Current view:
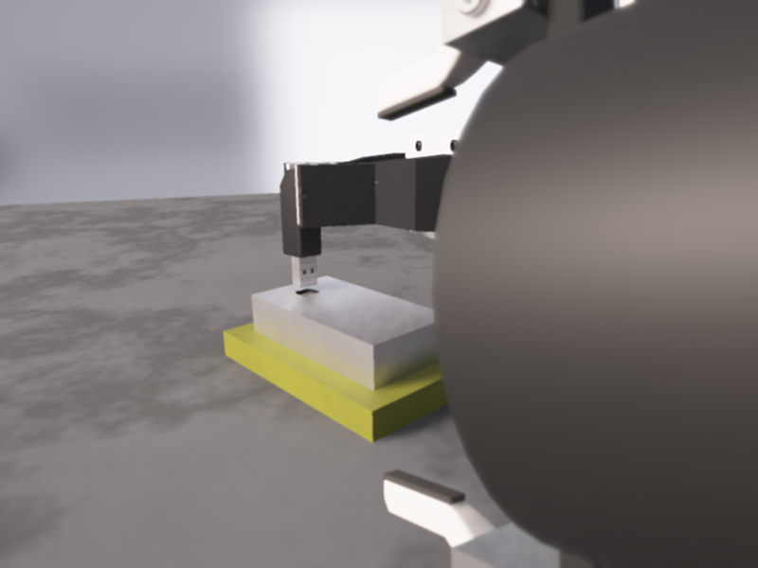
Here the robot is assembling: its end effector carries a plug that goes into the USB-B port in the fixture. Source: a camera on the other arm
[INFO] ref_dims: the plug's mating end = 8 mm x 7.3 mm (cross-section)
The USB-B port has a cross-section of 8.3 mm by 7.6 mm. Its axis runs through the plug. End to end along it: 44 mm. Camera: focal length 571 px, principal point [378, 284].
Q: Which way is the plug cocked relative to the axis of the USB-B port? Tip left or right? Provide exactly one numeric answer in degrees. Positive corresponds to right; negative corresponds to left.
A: -1

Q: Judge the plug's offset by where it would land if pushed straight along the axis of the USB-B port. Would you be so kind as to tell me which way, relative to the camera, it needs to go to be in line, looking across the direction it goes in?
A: Toward the camera

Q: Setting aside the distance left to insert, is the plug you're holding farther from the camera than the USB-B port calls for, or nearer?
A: Farther

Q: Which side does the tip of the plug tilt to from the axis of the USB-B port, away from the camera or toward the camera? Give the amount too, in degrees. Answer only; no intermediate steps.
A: toward, 3°
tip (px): [303, 284]
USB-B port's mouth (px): [306, 292]
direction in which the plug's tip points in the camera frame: [0.01, 0.97, 0.24]
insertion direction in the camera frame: [0.02, 0.96, 0.29]
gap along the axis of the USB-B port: 2.1 mm
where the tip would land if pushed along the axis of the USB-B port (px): [304, 289]
